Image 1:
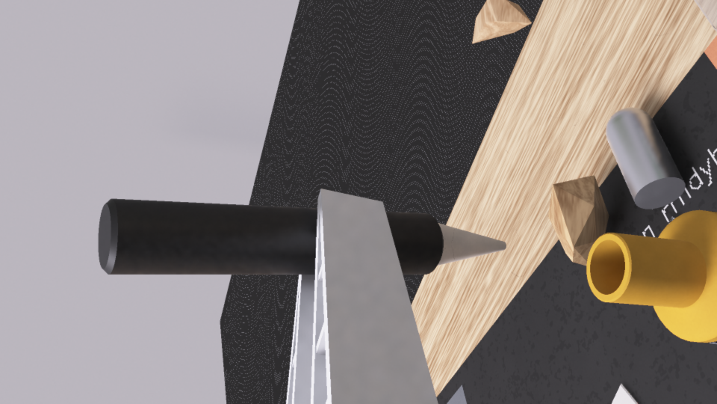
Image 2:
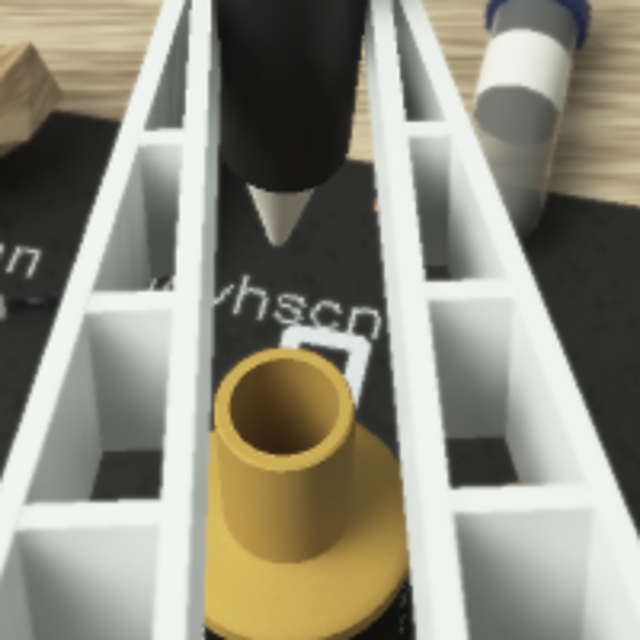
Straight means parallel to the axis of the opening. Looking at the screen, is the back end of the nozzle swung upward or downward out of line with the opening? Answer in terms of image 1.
downward
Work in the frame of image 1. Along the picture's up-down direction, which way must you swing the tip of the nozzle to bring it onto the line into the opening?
Downward
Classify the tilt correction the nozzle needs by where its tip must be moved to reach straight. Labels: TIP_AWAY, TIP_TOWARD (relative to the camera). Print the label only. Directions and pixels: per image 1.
TIP_TOWARD
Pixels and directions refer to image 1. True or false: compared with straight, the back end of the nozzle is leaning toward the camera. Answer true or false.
true
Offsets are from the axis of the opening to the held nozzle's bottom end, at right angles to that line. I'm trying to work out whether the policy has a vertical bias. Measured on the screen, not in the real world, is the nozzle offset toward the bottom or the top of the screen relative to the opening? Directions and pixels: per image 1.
Top
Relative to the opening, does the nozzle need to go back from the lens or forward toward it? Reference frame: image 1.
Forward toward the lens, 4.2 mm.
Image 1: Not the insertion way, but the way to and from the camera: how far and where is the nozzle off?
4.2 mm too far from the camera
